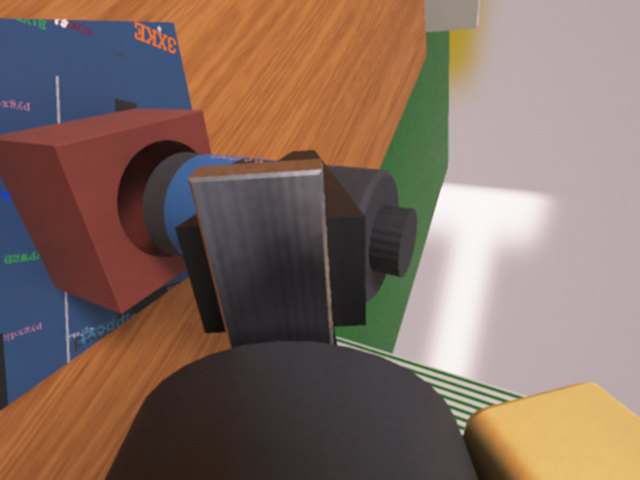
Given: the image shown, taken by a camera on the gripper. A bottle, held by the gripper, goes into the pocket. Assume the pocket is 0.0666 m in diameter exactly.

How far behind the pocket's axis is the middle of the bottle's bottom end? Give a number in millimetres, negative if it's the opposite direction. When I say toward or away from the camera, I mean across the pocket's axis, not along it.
0.9
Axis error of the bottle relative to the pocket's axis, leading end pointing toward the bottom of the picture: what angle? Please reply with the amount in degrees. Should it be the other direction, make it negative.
0
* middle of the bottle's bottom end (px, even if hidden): x=185, y=204
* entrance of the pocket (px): x=171, y=200
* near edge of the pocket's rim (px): x=117, y=190
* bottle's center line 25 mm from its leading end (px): x=219, y=210
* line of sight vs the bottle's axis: 44°
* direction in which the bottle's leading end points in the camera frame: [-0.89, -0.17, 0.43]
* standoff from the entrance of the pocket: 9.6 mm
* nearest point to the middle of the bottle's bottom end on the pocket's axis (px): x=184, y=202
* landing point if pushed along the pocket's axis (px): x=172, y=202
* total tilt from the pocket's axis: 0°
